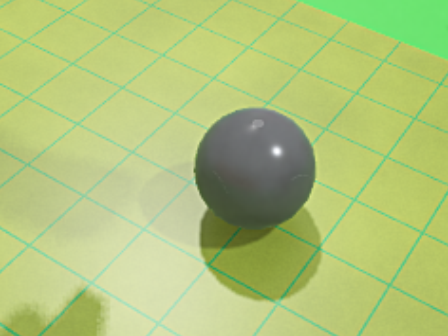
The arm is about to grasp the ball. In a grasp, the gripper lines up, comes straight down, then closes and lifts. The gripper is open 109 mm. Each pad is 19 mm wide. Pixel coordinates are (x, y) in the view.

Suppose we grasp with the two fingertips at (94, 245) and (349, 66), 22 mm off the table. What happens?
It's held firmly, and lifts cleanly.
